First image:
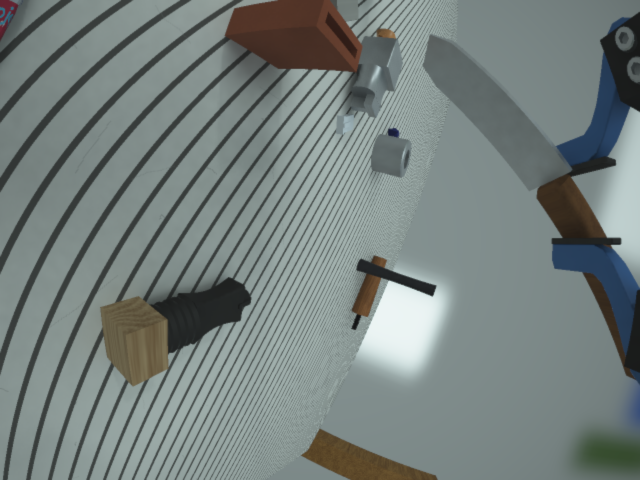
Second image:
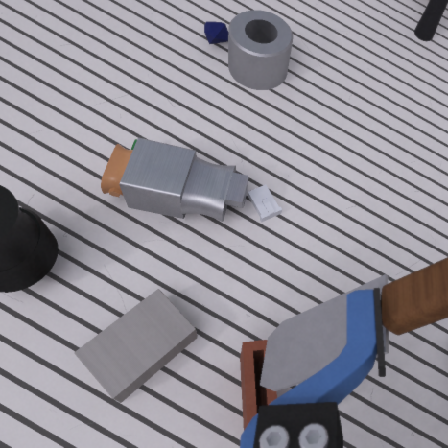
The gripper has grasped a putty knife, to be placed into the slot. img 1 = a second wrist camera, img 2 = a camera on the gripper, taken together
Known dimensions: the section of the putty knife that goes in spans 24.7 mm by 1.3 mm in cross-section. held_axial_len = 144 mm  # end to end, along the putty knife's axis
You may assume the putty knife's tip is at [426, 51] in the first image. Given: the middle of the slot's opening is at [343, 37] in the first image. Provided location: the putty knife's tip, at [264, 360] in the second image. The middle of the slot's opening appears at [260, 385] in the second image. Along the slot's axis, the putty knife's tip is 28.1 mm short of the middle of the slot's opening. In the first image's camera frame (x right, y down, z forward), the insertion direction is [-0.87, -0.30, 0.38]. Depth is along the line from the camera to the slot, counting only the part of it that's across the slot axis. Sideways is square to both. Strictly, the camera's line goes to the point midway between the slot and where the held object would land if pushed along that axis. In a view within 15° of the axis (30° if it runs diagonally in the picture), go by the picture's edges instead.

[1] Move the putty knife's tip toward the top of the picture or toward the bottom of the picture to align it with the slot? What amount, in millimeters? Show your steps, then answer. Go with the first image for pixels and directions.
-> Tip at [426, 51], slot at [343, 37]
Gap along the axis ≈ 28.1 mm
Pushed straight in, it lands at [348, 43]
Its miss has a component of 5.9 px toward the bottom of the picture
Scale that way ≈ 2.66 px/mm
Offset = 5.9 / 2.66 = 2.2 mm
So: Up, 2.2 mm

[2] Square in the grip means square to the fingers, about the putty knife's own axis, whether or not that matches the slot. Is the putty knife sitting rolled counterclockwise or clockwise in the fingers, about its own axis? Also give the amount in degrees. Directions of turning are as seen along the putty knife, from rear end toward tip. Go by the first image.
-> Clockwise, 6°

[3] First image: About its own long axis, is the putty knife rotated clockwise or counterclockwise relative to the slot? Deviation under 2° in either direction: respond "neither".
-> Clockwise

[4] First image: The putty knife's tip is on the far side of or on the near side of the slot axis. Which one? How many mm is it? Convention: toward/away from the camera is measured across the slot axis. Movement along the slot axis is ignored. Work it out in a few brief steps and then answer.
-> Tip at [426, 51], slot at [343, 37]
Gap along the axis ≈ 28.1 mm
Pushed straight in, it lands at [348, 43]
Its miss has a component of 5.0 px to the far side
Scale that way ≈ 1.18 px/mm
Offset = 5.0 / 1.18 = 4.2 mm
So: Far side, 4.2 mm

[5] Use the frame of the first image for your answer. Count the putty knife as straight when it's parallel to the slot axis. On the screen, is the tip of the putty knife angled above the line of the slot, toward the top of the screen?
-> Yes

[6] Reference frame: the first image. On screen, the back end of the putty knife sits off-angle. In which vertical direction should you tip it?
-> Up
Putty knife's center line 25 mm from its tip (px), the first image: [483, 102]
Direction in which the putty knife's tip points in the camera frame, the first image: [-0.61, -0.78, 0.16]
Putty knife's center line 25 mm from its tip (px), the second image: [313, 341]
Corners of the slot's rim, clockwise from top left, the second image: [253, 350], [263, 349], [268, 422], [257, 423]
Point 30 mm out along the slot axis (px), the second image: [266, 373]
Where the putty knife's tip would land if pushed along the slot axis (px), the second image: [259, 373]

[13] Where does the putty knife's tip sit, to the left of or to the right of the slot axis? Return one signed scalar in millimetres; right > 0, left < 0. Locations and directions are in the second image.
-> -0.9
